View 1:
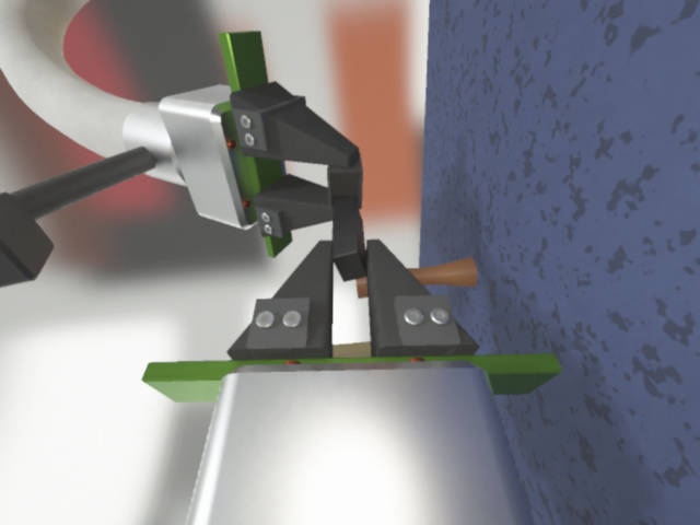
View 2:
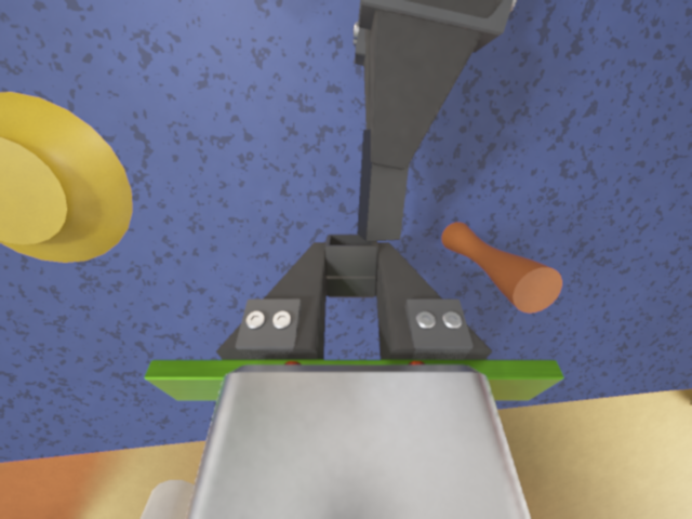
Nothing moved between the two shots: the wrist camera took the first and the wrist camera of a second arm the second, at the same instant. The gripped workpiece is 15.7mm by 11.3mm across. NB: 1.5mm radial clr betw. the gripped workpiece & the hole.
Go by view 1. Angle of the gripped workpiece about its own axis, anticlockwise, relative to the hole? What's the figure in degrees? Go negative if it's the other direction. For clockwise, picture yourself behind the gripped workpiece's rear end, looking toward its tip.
18

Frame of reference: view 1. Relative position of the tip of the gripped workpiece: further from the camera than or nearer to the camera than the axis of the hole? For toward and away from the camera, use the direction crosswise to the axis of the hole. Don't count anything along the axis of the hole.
Further

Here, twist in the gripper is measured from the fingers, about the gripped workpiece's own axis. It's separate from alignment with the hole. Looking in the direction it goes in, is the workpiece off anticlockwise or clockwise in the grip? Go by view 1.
anticlockwise

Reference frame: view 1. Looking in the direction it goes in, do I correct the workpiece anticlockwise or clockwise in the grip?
clockwise

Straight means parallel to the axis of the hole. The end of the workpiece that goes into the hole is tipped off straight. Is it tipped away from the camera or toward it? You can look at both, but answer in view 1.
toward

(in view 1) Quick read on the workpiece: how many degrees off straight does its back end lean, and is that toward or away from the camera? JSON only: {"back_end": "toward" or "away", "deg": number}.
{"back_end": "away", "deg": 3}

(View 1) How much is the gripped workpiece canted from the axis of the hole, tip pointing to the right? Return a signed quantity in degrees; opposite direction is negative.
0
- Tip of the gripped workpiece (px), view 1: [348, 211]
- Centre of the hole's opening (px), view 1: [345, 190]
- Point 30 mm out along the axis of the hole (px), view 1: [345, 222]
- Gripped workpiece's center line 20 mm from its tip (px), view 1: [349, 234]
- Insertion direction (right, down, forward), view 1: [-0.02, -0.64, 0.76]
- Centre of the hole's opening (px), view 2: [351, 240]
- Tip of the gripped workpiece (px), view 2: [378, 237]
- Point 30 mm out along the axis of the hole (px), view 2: [352, 167]
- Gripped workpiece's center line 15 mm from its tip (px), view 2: [381, 203]
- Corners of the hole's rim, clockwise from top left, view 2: [330, 235], [371, 235], [374, 245], [328, 245]
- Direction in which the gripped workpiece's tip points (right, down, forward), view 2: [-0.04, 0.93, 0.37]
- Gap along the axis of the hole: 0.8 mm
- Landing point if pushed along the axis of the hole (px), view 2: [378, 239]
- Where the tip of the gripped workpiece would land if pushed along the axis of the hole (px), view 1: [348, 210]

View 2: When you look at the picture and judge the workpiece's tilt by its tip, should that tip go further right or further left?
The tip should go further right.

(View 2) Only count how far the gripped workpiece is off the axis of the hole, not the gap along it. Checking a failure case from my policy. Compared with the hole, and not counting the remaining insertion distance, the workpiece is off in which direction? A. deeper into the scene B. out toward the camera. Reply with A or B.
A

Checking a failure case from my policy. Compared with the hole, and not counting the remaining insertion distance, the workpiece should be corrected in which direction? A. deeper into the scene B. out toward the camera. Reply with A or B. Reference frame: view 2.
B
